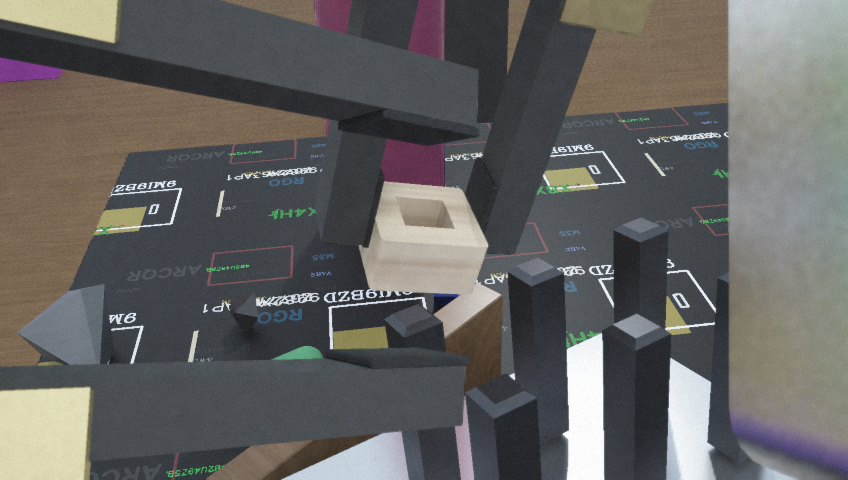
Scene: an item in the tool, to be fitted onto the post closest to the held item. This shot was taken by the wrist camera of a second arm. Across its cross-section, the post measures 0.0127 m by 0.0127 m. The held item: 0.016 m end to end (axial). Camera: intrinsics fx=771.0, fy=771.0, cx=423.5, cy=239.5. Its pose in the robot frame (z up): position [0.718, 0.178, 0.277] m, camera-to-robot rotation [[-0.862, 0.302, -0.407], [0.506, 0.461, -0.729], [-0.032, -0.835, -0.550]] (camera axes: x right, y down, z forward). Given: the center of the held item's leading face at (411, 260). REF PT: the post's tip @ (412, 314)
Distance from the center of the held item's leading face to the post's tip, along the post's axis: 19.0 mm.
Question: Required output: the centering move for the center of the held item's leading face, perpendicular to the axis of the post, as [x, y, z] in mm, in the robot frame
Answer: [0.5, -3.3, -0.5]
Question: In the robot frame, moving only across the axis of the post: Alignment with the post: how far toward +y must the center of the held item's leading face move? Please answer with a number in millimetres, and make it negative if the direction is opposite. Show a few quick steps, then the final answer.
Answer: Move to the right ≈ -1.8 mm, along [-0.90, 0.42, 0.07]
Move further from the camera ≈ 2.8 mm, along [-0.43, -0.89, -0.14]
y: -1.8 × 0.42 + 2.8 × -0.89 = -3.2 mm
=> -3.2
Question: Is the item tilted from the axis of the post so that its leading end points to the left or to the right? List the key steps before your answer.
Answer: Leading end at (411, 260)
10 mm back along its center line: (419, 230)
If it were straight, that would be at (407, 227)
The difference has a component of 11.9 px to the right
At about 3.7 px/mm, that's 11.9 / 3.7 = 3.2 mm
Its back end leans asin(3.2 / 10) = 19° that way, so its leading end points to the left
=> left
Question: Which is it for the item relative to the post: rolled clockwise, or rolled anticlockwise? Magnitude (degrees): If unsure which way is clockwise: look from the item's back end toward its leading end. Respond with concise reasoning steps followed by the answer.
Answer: Across its leading end, its midline runs from (361, 257) to (459, 263)
Matched to the post, that would run from (365, 266) to (454, 254)
So it's rolled about 17° clockwise
=> clockwise, 17°
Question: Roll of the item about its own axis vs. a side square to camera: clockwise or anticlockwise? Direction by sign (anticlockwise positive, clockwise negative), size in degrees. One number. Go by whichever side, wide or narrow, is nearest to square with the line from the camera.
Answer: 21
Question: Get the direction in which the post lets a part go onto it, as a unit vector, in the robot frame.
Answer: [0.00, 0.15, -0.99]
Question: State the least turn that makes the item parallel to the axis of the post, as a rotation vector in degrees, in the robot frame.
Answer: [17, 13, 2]
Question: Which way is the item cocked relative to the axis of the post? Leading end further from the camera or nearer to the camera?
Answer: further
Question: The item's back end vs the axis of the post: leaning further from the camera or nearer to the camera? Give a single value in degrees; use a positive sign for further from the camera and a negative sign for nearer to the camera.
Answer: -10
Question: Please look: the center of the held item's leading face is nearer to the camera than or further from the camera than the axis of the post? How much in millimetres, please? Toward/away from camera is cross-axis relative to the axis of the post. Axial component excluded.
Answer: nearer, 2.8 mm
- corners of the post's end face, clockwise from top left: (392, 313), (417, 304), (432, 315), (406, 326)
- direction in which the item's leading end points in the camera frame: [-0.23, 0.81, 0.54]
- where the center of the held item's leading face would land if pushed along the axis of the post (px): (419, 319)
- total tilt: 21°
